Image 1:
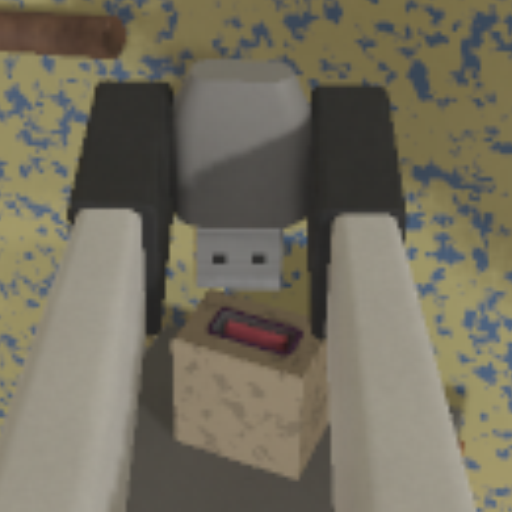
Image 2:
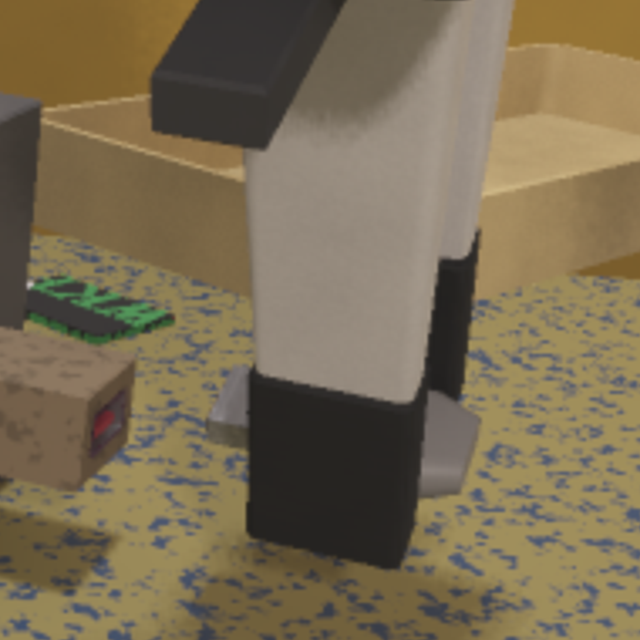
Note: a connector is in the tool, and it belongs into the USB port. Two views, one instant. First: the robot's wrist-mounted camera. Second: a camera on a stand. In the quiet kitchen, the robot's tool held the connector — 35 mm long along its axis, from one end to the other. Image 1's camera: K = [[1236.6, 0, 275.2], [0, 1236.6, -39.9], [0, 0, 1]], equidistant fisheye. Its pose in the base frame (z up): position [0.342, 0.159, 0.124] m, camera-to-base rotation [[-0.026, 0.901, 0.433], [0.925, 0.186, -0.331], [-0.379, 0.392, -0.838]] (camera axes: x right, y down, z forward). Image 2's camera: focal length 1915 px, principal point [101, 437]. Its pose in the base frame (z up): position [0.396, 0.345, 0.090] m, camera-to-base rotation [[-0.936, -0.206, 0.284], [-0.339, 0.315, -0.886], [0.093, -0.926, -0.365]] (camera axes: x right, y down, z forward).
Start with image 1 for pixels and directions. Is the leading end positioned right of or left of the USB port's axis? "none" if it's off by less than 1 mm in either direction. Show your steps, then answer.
Leading end at [238, 279], USB port at [254, 331]
Gap along the axis ≈ 15.5 mm
Pushed straight in, it lands at [238, 357]
Its miss has a component of 16.3 px left
Scale that way ≈ 6.64 px/mm
Offset = 16.3 / 6.64 = 2.5 mm
So: left
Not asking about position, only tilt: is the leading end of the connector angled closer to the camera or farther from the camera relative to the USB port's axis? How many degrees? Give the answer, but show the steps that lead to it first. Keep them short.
If it were straight, the connector would be seen about 50° from end-on
It's seen about 50° from end-on
Its tail end leans 50 - 50 = 0°
So: 0 degrees
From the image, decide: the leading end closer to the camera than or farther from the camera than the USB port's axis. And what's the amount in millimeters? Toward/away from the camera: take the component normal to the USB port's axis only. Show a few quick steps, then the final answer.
Image 1: leading end at [238, 279], USB port at [254, 331]
Image 2: leading end at [219, 402], USB port at [108, 422]
Let g be the gap along the axis, d the offset away from image 1's camera, and s the offset to the right in image 1
s ≈ -2.5 mm
In image 1 it looks 7.4 mm out along the axis: 0.73 g + 0.68 d + 0.01 s = 7.4
In image 2 it looks -5.9 mm across the axis (down is positive): 0.71 d + 0.7 s = -5.9
Solving: g = 15.6 mm, d = -5.8 mm
So: closer, 5.8 mm
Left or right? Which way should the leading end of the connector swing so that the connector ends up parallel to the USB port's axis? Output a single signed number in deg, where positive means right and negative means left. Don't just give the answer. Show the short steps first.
Leading end at [238, 279]
30 mm back along its center line: [241, 101]
If it were straight, that would be at [241, 101]
The difference has a component of 0.0 px right
At about 7.81 px/mm, that's 0.0 / 7.81 = 0.0 mm
Its tail end leans asin(0.0 / 30) = 0° that way
So: 0
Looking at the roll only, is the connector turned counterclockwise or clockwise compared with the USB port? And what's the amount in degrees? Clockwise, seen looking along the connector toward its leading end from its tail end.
counterclockwise, 22 degrees
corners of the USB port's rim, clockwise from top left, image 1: [224, 310], [299, 332], [286, 353], [210, 330]
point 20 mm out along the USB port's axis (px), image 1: [257, 229]
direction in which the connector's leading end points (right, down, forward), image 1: [-0.03, 0.90, 0.43]
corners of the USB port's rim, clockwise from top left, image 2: [94, 419], [124, 392], [121, 425], [91, 453]
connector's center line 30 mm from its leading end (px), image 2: [436, 448]
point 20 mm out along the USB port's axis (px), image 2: [245, 452]
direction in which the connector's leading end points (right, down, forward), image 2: [-0.94, -0.21, 0.28]
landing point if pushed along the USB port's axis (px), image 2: [112, 380]
